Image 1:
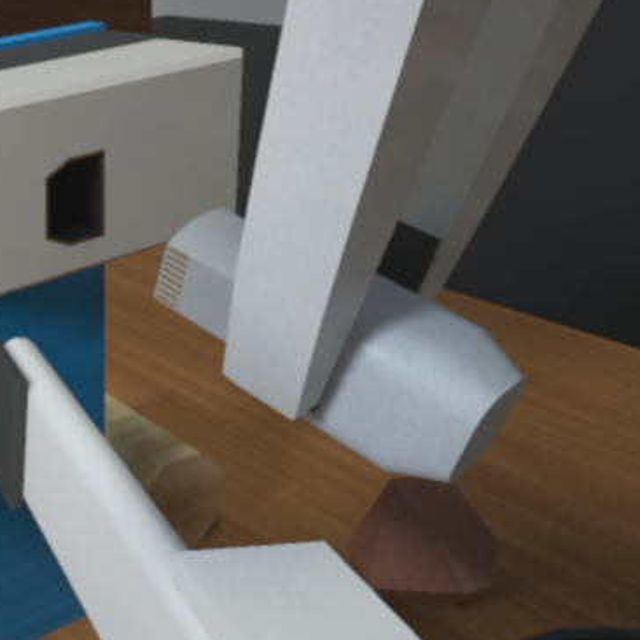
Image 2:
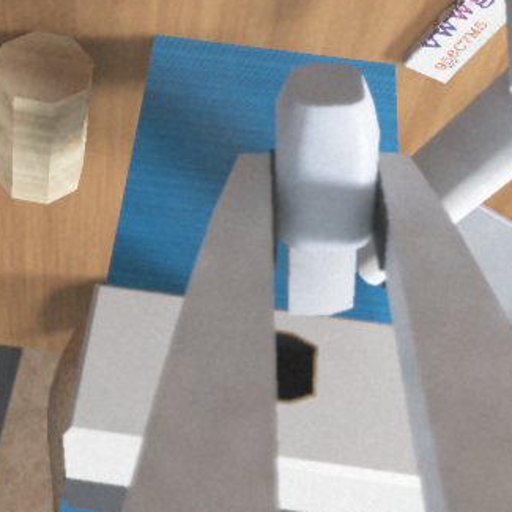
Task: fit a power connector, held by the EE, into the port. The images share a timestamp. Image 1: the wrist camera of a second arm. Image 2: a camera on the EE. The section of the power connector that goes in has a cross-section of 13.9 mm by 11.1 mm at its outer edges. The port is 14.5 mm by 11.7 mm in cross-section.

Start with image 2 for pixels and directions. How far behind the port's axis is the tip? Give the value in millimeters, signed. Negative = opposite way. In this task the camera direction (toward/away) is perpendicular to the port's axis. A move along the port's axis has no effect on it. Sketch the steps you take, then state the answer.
Image 2: tip at (318, 289), port at (284, 366)
Image 1: tip at (183, 257), port at (75, 201)
Let g be the gap along the axis, d the offset away from image 2's camera, and s the offset to the right in image 2
s ≈ 2.0 mm
In image 2 it looks 14.7 mm out along the axis: 0.49 g + 0.87 d - 0.01 s = 14.7
In image 1 it looks 17.2 mm out along the axis: 0.71 g + 0.17 d - 0.69 s = 17.2
Solving: g = 25.6 mm, d = 2.5 mm
=> 2.5
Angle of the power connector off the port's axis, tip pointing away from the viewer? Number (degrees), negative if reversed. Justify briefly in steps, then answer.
If it were straight, the power connector would be seen about 34° from end-on
It's seen about 49° from end-on
Its rear end leans 49 - 34 = 15° away from the viewer, so its tip points toward the viewer
=> -15
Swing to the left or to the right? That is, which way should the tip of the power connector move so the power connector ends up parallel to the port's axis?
Left
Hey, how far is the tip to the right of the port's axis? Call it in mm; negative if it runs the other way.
2.0
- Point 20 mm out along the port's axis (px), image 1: (166, 230)
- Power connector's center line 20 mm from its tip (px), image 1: (310, 330)
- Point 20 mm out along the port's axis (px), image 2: (299, 313)
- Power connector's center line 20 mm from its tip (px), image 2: (322, 198)
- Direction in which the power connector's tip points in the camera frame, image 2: [0.05, 0.85, 0.53]
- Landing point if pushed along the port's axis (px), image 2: (297, 359)
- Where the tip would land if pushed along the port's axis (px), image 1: (63, 215)
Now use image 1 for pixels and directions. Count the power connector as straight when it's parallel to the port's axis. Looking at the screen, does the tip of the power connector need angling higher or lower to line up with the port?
Lower
